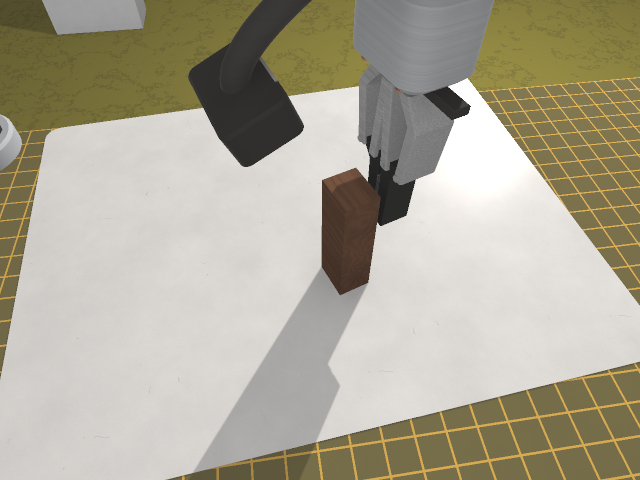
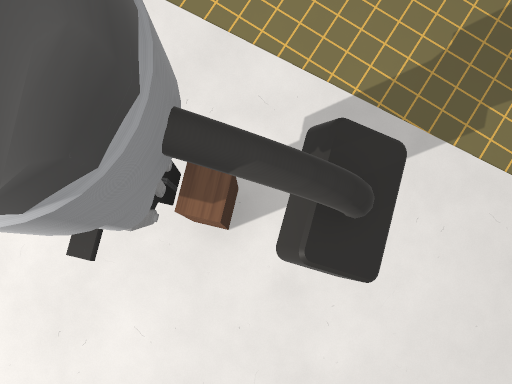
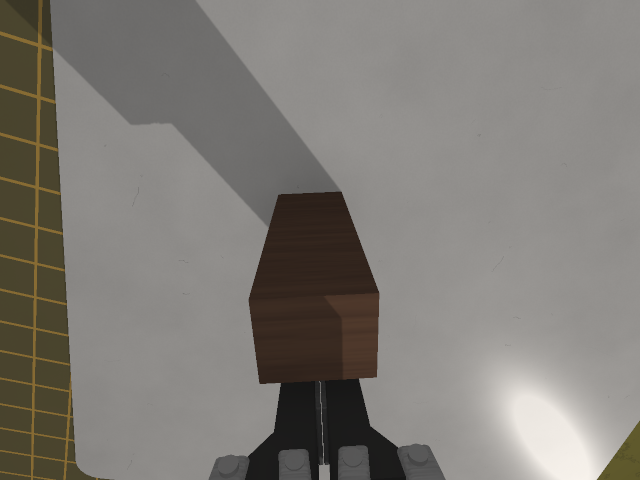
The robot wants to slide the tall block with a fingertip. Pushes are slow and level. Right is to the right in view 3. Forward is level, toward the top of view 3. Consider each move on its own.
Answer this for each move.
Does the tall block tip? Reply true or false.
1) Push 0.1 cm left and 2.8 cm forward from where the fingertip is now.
true
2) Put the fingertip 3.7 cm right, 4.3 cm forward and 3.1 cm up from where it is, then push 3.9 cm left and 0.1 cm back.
true
